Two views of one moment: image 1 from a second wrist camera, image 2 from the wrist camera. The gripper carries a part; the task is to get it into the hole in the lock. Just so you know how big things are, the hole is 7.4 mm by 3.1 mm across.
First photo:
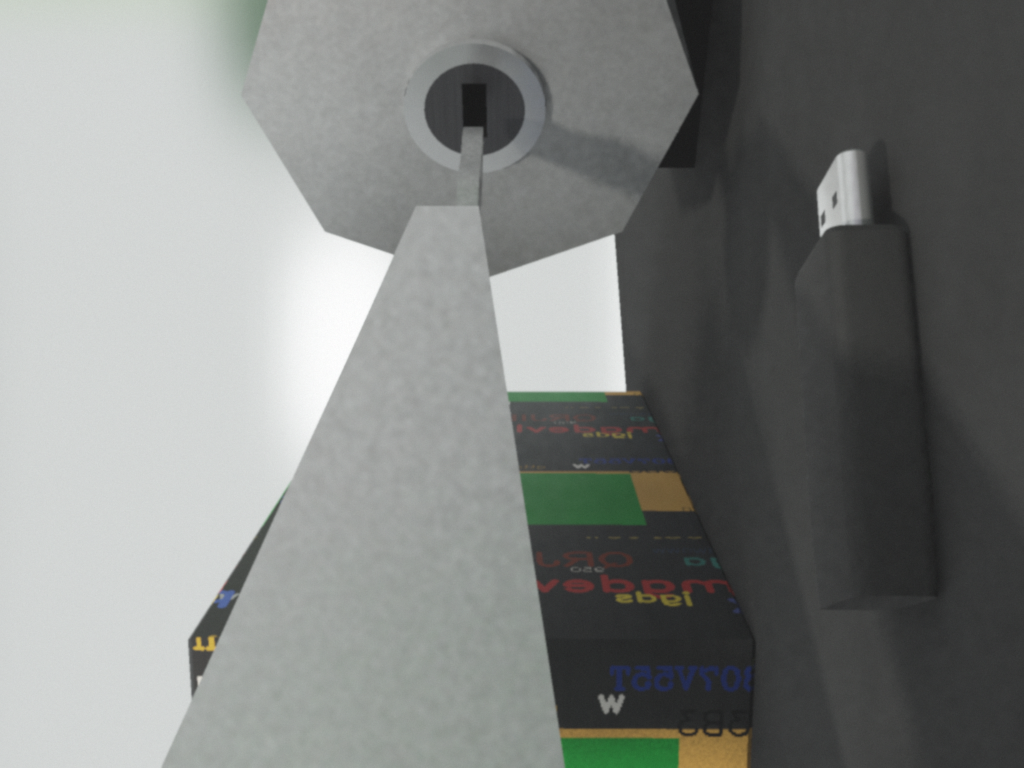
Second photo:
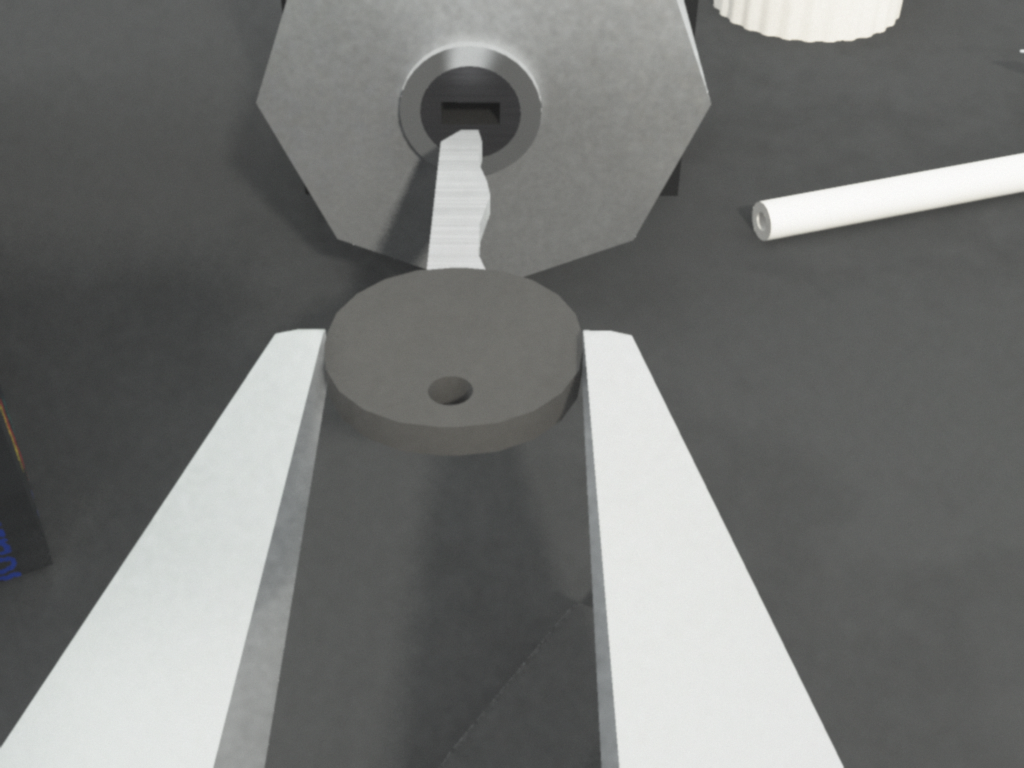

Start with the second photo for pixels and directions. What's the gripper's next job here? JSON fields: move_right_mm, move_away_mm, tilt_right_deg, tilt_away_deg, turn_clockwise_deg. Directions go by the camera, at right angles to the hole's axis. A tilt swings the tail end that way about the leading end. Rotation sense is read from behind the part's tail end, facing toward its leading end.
{"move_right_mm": -0.2, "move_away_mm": 0.0, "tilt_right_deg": 0, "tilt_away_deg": 0, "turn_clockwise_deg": 0}
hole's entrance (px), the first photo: [474, 110]
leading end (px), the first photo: [473, 134]
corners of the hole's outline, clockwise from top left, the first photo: [461, 83], [486, 83], [487, 137], [463, 137]
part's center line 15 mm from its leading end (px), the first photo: [469, 199]
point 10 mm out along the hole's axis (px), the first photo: [472, 149]
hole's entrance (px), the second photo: [470, 113]
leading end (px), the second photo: [470, 138]
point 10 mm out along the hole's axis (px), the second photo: [467, 152]
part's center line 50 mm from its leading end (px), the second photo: [450, 409]
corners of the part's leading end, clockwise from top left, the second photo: [461, 129], [478, 129], [478, 147], [462, 147]
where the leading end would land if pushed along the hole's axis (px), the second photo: [471, 113]
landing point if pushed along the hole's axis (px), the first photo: [474, 109]
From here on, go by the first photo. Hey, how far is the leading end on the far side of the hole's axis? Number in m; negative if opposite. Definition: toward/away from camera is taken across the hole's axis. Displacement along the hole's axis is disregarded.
-0.0002
